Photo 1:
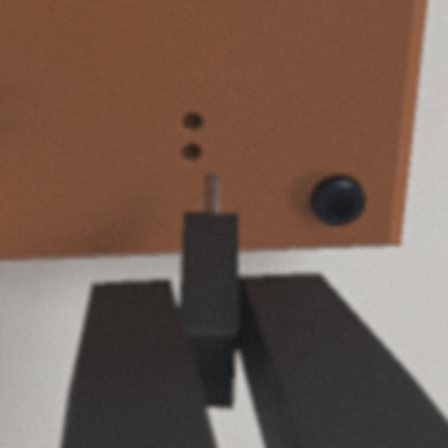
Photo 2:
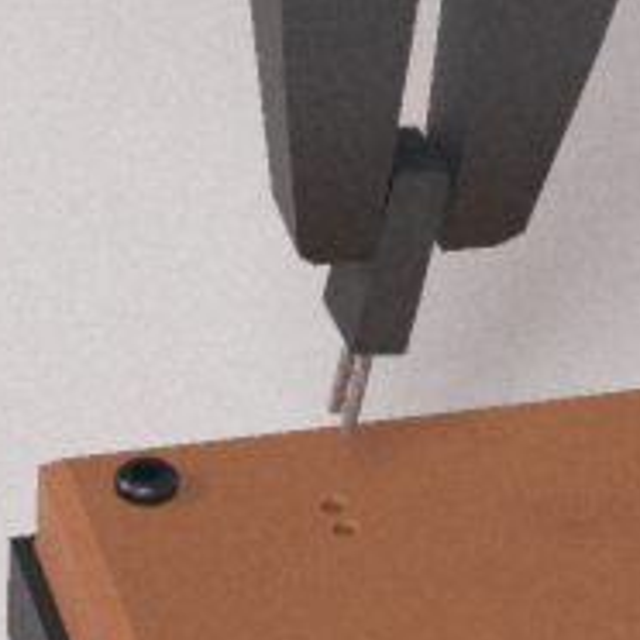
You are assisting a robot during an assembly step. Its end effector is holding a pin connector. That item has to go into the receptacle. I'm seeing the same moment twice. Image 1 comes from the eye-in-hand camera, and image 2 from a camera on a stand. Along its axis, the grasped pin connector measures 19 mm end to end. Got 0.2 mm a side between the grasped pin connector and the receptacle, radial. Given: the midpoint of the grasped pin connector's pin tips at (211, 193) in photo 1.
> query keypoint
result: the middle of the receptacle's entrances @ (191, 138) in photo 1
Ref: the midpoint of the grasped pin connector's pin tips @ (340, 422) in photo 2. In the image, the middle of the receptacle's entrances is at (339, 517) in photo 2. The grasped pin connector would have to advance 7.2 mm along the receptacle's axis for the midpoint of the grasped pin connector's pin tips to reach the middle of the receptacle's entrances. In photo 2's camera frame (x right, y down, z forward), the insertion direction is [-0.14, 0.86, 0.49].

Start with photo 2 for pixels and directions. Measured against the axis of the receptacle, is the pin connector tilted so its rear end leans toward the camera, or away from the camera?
Away
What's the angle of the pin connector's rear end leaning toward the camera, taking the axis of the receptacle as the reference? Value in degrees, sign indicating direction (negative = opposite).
-3
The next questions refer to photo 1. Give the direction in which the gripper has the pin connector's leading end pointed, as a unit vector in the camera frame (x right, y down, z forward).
[0.12, -0.53, 0.84]
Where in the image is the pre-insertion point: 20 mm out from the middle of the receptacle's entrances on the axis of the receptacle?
(231, 303)
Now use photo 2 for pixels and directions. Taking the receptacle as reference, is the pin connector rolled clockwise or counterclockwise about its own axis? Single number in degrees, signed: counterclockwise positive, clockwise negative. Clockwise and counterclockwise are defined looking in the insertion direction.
0
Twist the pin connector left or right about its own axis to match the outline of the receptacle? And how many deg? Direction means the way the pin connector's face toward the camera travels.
0°
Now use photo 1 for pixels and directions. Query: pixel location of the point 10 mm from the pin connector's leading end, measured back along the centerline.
(208, 279)
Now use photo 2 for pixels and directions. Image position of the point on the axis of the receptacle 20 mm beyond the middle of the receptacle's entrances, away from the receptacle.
(362, 244)
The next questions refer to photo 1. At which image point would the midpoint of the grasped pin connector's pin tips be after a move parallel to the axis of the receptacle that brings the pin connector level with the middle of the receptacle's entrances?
(197, 138)
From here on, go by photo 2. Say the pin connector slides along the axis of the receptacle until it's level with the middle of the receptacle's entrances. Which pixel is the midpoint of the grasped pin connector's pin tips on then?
(332, 517)
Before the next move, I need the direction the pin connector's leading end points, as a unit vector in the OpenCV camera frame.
[-0.27, 0.87, 0.42]
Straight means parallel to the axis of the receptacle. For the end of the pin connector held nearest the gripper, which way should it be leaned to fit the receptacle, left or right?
left
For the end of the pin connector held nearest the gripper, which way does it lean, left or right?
right
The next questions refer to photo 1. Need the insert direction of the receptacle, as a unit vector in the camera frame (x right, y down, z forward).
[-0.03, -0.52, 0.85]
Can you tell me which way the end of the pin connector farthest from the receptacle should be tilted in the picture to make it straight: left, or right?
Right
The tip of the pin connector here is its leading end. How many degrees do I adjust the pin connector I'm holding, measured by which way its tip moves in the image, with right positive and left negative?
-8°
